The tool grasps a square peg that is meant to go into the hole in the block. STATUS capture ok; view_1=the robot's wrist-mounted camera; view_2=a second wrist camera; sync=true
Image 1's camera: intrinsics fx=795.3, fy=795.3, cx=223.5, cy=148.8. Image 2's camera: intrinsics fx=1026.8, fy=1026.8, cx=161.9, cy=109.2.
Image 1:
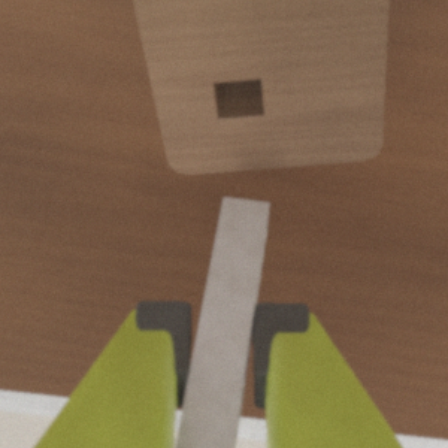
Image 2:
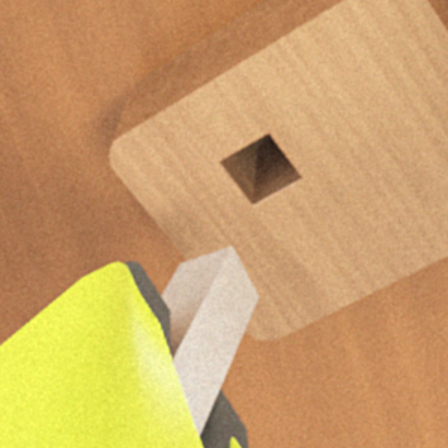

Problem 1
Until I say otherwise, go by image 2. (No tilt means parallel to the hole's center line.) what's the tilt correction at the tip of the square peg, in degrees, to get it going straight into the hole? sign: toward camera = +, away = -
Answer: +4°

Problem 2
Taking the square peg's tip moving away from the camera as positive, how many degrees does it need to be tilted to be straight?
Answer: -4°

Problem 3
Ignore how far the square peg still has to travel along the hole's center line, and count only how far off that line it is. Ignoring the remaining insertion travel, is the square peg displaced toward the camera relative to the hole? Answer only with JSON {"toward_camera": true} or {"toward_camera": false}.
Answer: {"toward_camera": false}

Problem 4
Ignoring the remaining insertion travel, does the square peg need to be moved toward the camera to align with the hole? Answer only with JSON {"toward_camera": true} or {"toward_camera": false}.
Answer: {"toward_camera": true}

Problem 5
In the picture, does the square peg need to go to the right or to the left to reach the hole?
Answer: It needs to go to the right.

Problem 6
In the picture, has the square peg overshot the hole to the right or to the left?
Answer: It has overshot to the left.

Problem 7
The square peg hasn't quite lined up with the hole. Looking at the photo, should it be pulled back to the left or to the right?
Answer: It should be pulled back to the right.

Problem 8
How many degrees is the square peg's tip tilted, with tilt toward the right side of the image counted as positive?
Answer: 11°

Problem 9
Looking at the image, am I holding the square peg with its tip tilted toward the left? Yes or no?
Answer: No

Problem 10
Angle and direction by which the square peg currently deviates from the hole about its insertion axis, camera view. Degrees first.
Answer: 7° clockwise
